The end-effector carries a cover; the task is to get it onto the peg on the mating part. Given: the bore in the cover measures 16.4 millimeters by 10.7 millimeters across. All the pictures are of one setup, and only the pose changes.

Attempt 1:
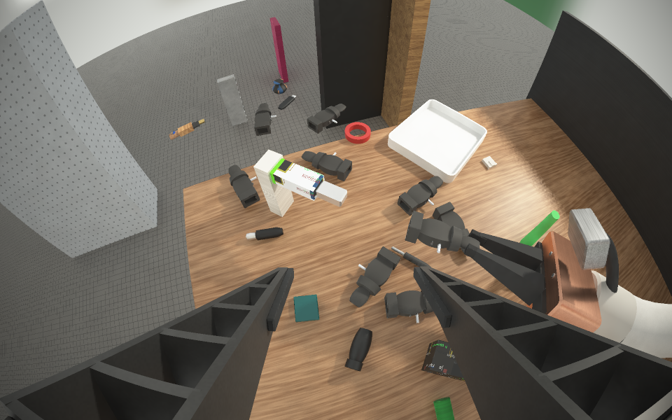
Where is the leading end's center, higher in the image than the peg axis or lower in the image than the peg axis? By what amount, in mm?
Higher, 1.4 mm
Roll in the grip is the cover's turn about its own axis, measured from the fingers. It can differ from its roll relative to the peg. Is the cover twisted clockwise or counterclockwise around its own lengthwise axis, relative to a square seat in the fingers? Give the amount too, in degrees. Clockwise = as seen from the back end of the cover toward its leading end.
Counterclockwise, 6 degrees
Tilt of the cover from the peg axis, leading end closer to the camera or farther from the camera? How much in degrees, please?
Closer, 4 degrees

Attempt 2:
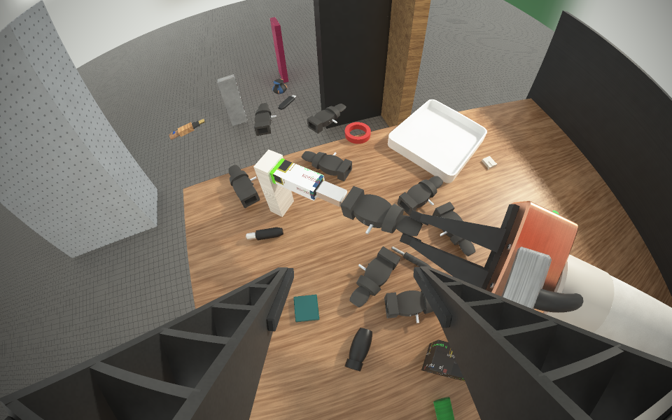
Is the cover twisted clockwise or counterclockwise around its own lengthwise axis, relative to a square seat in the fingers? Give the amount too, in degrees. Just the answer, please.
Clockwise, 31 degrees
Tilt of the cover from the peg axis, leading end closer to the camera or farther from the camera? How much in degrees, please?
Farther, 9 degrees

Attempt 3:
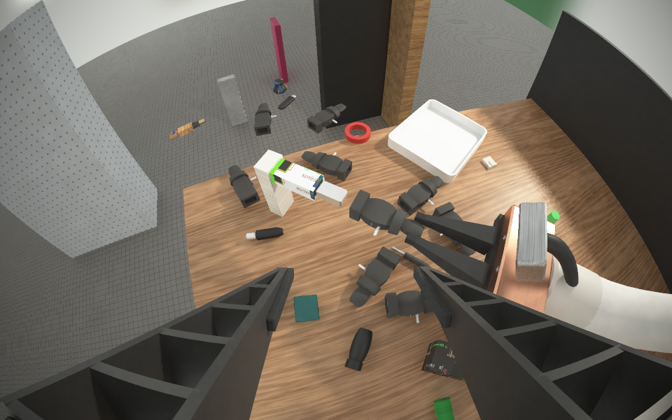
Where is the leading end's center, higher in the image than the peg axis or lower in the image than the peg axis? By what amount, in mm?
0.0 mm
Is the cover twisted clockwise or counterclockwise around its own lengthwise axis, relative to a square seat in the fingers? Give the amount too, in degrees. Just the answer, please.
0 degrees
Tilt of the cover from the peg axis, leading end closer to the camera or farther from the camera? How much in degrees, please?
0 degrees

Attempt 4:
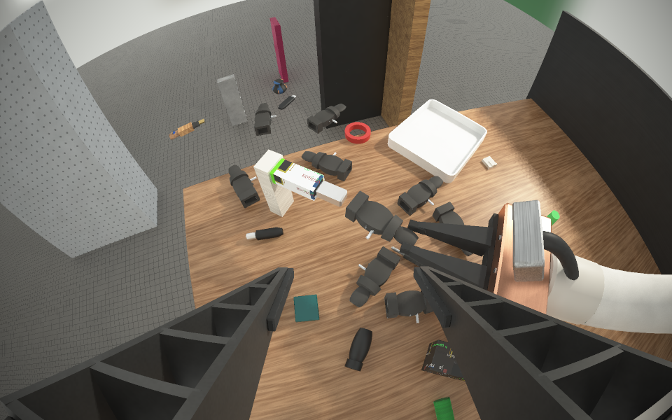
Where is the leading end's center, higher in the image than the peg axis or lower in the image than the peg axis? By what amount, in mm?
Lower, 1.2 mm
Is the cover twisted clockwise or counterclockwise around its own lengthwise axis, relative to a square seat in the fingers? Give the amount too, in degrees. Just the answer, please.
Counterclockwise, 1 degree
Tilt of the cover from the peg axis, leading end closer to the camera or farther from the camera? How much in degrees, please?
Farther, 1 degree
